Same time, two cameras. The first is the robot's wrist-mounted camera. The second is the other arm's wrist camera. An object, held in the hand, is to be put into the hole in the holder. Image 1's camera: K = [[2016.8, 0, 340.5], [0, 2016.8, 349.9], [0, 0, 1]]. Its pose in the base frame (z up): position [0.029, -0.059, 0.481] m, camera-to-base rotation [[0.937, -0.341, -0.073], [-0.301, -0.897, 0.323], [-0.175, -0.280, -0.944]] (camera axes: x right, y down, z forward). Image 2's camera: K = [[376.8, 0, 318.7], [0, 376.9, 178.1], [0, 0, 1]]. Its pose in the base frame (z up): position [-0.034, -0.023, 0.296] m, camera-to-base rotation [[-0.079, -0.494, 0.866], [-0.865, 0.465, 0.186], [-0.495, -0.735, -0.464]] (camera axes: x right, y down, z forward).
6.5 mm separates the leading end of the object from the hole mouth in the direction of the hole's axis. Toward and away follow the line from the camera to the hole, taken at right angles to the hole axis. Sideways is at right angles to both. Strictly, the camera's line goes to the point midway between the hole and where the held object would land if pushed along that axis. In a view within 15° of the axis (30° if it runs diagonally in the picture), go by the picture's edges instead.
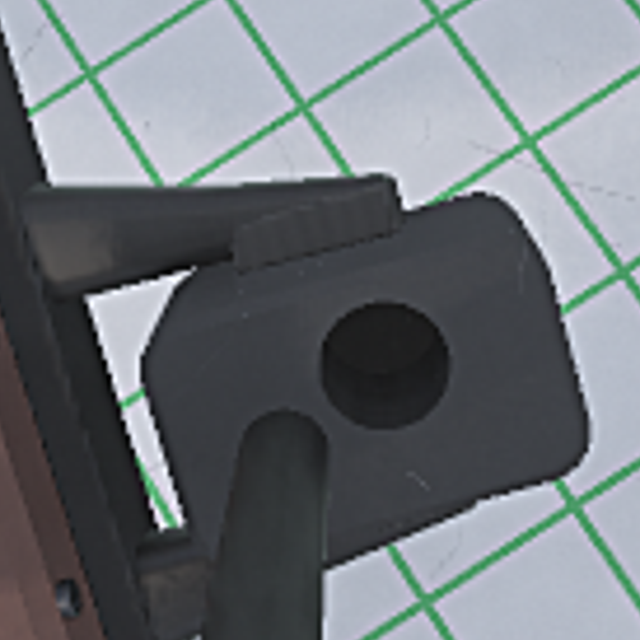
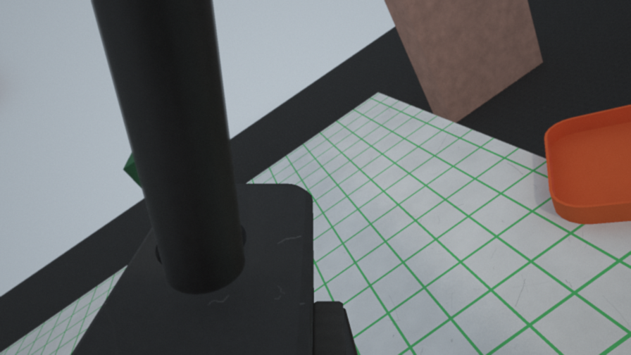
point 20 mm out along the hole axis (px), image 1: [388, 407]
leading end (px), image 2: [206, 265]
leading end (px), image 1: [284, 453]
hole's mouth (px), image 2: [202, 241]
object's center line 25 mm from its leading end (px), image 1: [276, 520]
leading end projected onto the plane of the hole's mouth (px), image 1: [286, 439]
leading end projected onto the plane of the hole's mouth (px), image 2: [213, 300]
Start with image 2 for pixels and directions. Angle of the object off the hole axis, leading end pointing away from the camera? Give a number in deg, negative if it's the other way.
0
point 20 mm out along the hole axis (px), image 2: [180, 129]
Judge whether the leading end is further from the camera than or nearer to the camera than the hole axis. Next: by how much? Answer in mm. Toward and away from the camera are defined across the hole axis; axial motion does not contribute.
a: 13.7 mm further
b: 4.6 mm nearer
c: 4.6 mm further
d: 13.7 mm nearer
d
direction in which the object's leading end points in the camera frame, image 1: [0.00, -0.21, 0.98]
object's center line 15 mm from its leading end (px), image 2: [186, 161]
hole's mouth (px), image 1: [384, 366]
